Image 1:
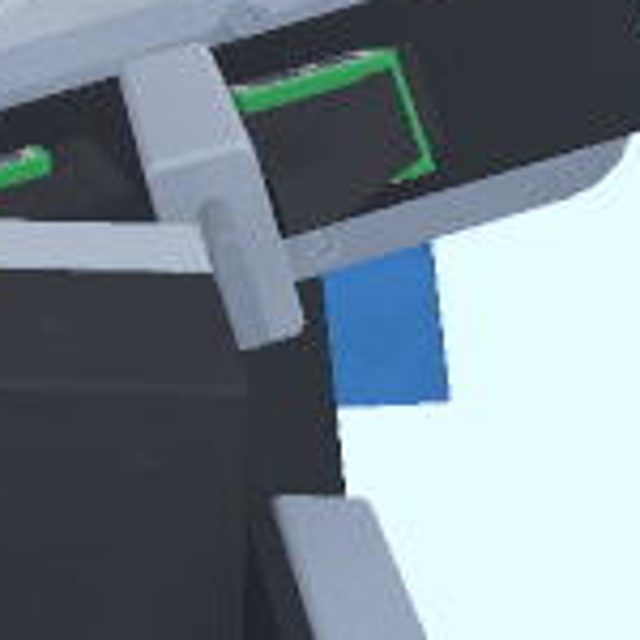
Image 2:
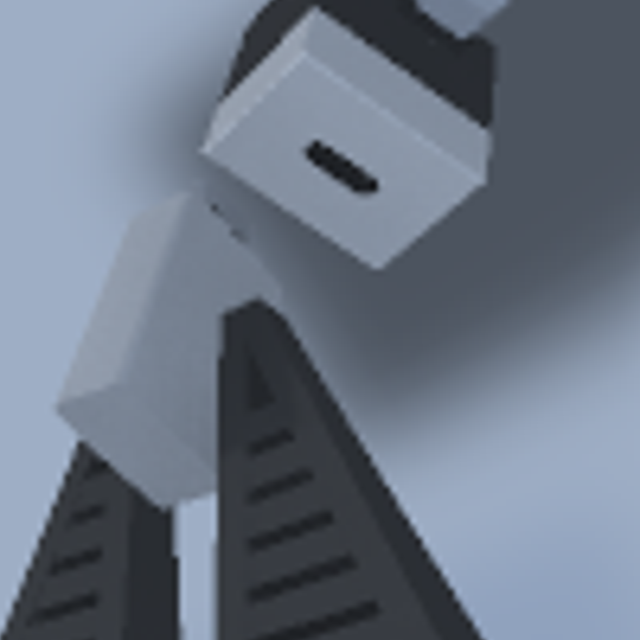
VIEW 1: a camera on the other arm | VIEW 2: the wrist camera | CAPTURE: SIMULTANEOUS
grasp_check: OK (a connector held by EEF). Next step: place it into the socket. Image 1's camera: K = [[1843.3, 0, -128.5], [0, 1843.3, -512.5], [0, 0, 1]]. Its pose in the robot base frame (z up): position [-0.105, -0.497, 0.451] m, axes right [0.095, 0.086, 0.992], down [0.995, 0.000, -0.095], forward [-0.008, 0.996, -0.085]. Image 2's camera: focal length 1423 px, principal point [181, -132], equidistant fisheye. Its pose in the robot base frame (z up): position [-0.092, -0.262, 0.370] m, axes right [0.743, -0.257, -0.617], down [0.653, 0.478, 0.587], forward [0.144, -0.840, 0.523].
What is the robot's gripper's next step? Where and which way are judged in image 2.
Roll the connector 17° anticlockwise, as seen from its rear end. Move the connector 10.4 mm to the right and 7.9 mm toward the viewer. Then guide it straight in.
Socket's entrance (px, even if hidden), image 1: [74, 381]
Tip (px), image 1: [239, 292]
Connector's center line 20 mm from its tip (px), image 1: [203, 186]
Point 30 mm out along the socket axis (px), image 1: [51, 214]
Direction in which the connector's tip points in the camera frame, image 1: [-0.05, 0.00, -1.00]
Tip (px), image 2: [222, 206]
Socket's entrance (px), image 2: [341, 169]
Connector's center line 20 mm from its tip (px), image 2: [175, 347]
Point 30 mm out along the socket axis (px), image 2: [288, 396]
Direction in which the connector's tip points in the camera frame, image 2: [0.23, -0.46, 0.86]
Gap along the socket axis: 0.9 mm
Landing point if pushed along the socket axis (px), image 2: [224, 200]
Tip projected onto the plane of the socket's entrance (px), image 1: [242, 298]
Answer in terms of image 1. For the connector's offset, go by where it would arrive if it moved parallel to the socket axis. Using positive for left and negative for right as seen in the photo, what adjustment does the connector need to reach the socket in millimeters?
+12.8 mm
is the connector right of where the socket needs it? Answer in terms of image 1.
yes
